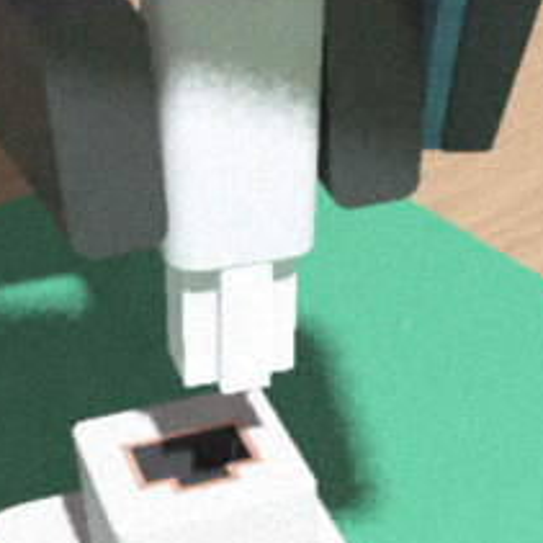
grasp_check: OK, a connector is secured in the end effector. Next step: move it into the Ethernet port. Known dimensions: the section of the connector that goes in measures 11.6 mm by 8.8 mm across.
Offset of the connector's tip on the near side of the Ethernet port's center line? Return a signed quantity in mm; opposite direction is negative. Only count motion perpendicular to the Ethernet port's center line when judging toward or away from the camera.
2.7
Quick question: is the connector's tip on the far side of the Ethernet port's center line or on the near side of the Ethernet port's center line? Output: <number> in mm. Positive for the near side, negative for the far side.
2.7
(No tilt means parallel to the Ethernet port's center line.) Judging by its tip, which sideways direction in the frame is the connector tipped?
Left
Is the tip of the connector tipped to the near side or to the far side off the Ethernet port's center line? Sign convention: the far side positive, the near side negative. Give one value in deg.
4
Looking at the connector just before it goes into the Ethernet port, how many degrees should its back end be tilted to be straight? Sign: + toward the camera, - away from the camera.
-4°
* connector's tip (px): (230, 360)
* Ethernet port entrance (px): (191, 453)
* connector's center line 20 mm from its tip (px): (230, 192)
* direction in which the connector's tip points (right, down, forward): [-0.07, 0.73, 0.68]
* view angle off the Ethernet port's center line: 54°
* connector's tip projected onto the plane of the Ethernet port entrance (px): (239, 463)
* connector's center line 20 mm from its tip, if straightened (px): (215, 186)
